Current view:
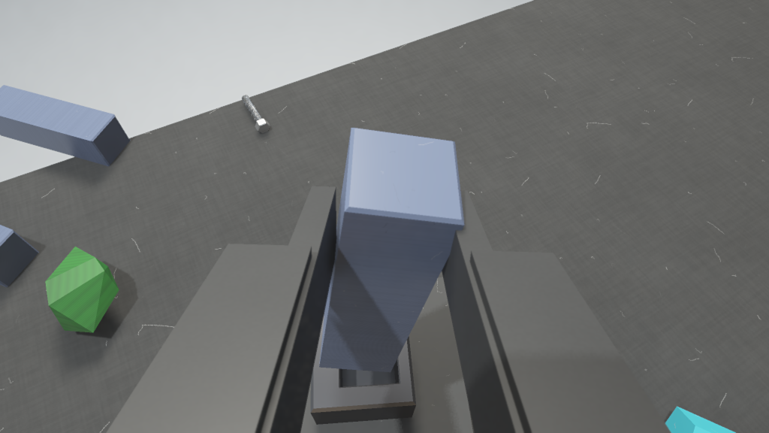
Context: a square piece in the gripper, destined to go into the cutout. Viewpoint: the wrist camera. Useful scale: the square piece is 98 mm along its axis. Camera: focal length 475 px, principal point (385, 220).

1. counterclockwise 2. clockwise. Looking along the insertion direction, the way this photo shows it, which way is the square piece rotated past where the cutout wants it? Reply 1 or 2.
2
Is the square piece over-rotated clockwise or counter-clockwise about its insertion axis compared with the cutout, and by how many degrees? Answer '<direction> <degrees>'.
clockwise 5
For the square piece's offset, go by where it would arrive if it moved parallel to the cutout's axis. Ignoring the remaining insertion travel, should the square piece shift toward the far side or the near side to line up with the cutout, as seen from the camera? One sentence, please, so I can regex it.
It should shift toward the far side.
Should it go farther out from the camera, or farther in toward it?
Farther out from the camera, 5.7 mm.
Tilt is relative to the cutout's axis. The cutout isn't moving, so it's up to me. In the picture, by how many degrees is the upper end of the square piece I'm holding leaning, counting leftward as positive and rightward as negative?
-9°
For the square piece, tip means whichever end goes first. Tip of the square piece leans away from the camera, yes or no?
No
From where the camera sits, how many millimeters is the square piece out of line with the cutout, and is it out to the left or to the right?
4.7 mm, to the left
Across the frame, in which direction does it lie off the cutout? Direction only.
left
